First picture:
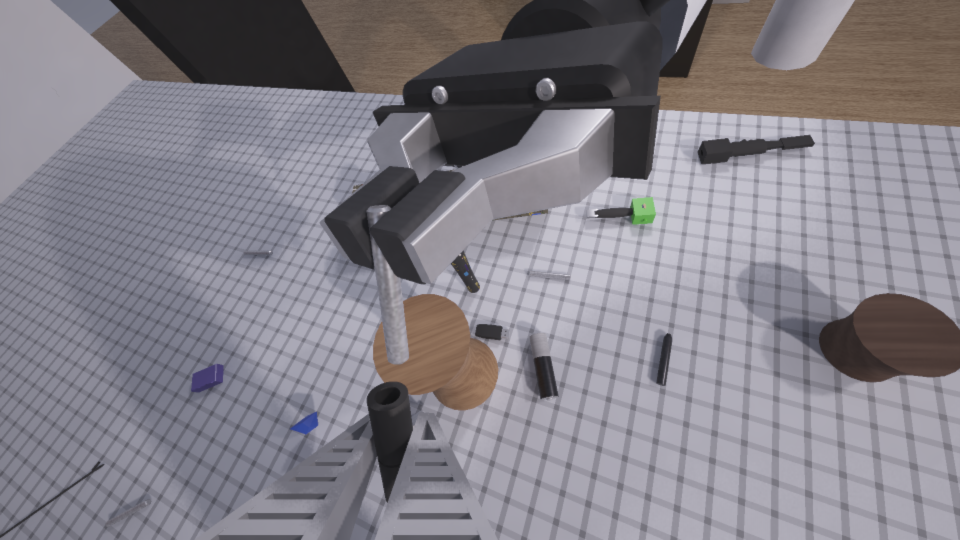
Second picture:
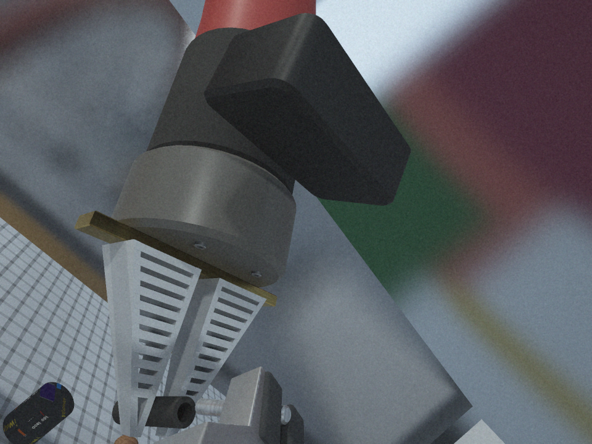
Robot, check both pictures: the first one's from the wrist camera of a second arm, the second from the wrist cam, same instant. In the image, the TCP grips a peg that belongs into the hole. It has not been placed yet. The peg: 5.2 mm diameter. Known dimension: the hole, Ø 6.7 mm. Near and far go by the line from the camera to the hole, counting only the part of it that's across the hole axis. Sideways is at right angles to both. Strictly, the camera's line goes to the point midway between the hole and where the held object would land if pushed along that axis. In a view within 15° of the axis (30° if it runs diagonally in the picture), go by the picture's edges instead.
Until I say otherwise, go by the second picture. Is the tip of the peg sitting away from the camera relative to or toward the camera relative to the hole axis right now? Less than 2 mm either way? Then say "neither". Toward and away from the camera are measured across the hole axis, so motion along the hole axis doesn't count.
toward

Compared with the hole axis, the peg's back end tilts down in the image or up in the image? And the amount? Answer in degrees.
down, 3°

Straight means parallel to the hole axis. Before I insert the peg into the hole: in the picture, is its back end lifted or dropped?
Dropped
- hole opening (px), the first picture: (387, 395)
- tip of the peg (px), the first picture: (398, 360)
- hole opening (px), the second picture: (184, 412)
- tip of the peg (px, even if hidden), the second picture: (199, 406)
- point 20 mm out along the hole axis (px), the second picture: (223, 413)
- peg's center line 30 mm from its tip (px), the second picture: (267, 413)
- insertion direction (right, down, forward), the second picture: [-0.82, 0.24, 0.53]
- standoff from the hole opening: 1.28 cm
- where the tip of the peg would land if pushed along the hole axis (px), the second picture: (175, 405)
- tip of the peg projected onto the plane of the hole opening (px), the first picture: (404, 400)

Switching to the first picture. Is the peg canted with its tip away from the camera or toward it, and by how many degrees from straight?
Tip toward the camera, 3°

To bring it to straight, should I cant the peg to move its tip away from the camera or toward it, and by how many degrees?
Tip away from the camera, 3°
